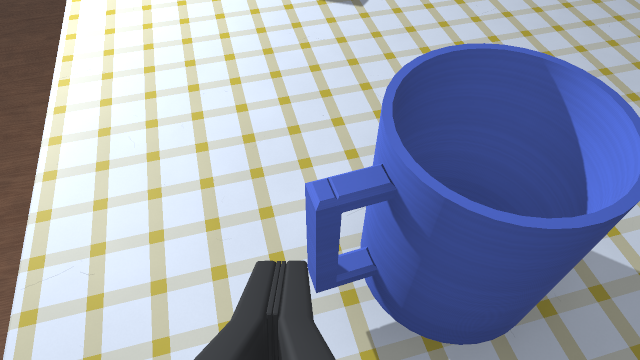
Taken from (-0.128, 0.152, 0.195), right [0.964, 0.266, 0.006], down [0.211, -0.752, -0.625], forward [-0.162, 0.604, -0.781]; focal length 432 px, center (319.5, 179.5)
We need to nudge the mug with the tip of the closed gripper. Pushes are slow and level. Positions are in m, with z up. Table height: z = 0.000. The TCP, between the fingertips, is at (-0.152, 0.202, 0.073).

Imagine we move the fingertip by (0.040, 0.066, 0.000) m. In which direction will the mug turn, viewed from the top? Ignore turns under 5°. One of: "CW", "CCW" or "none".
CW

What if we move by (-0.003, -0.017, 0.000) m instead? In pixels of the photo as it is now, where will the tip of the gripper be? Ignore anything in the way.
(252, 346)

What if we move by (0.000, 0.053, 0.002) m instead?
(327, 160)

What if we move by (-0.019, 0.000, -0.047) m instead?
(243, 330)

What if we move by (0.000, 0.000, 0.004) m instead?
(281, 285)

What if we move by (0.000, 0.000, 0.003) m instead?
(281, 287)

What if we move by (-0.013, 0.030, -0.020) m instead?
(278, 233)

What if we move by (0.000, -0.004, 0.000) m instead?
(277, 306)
